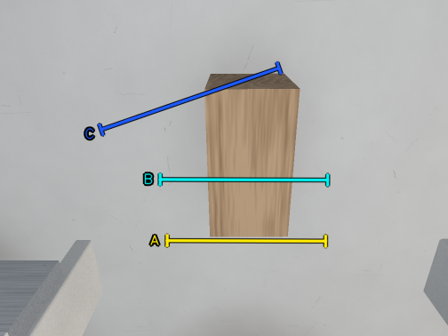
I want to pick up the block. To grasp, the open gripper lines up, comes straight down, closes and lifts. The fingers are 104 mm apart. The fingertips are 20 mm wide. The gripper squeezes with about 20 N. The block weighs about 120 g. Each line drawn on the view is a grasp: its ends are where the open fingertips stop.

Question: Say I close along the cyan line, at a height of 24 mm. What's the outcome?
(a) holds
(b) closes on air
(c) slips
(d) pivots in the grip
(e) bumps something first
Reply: a
